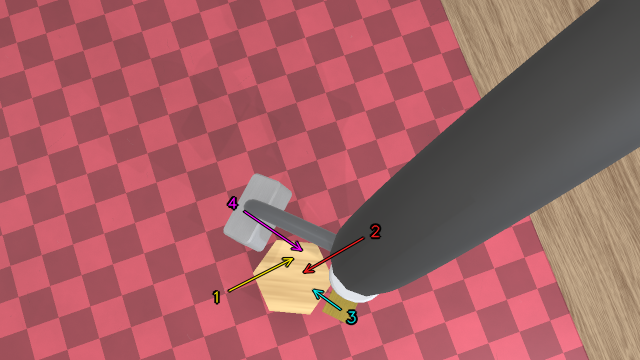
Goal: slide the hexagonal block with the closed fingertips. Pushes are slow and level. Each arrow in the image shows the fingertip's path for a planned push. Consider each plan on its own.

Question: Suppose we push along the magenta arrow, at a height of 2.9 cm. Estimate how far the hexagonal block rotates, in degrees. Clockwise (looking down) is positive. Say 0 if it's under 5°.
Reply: 21

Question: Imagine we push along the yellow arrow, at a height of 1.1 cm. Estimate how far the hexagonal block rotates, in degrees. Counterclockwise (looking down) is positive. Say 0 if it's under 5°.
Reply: -46

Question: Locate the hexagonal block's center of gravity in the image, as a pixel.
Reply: (294, 277)
